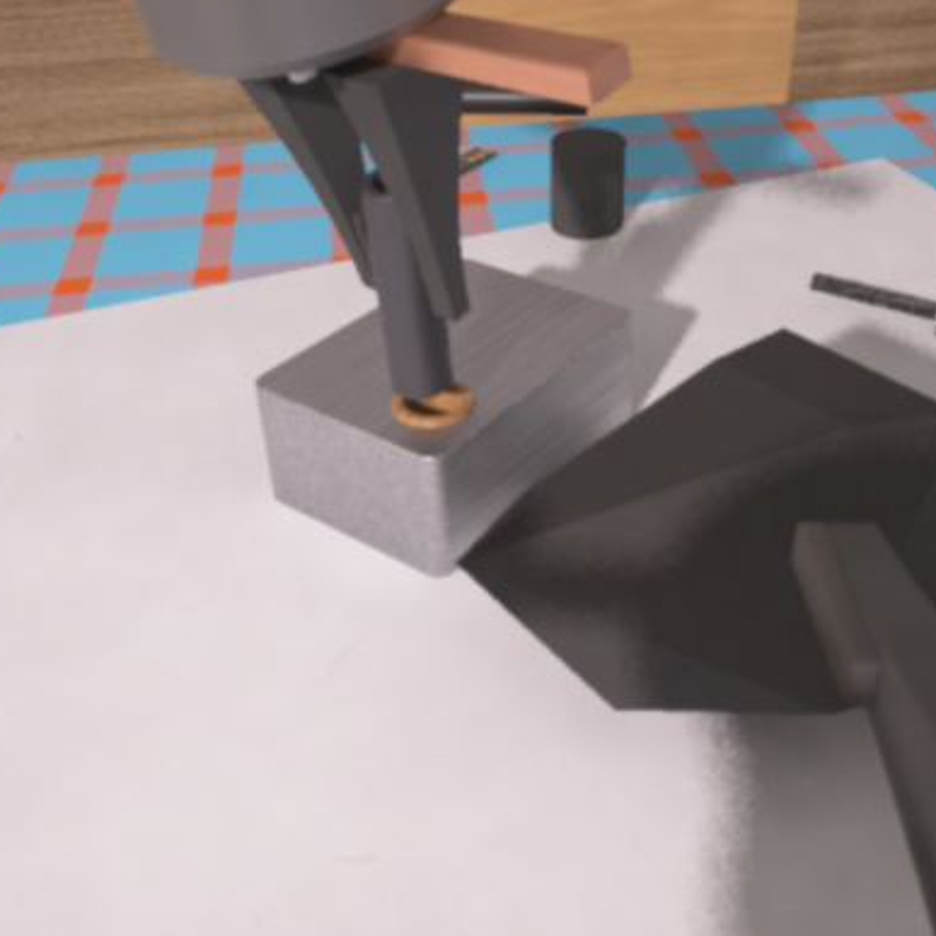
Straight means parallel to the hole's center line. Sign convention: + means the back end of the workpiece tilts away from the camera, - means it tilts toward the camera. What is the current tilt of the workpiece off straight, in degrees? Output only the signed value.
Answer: -7
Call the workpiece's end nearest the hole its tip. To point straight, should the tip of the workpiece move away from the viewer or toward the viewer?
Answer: toward
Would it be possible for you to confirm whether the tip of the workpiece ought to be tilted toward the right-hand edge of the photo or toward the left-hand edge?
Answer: It ought to be tilted toward the left-hand edge.
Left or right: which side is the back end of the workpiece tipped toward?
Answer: Left
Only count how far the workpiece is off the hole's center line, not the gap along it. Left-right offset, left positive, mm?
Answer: 2.2 mm
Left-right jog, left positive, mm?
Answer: -2.2 mm
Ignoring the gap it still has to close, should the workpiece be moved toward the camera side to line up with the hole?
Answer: No
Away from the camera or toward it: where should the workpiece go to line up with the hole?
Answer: Away from it
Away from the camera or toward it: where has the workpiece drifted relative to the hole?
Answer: Toward it
